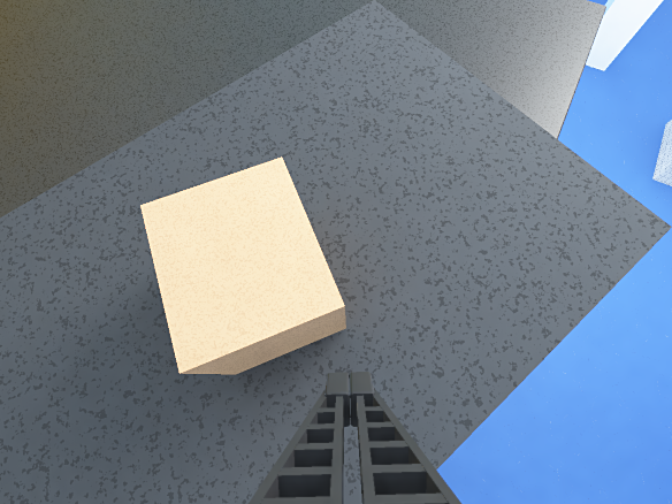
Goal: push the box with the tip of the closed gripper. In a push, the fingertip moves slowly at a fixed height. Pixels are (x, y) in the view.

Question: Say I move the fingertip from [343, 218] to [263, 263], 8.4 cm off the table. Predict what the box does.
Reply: It slides, and turns clockwise by about 20° (seen from above).
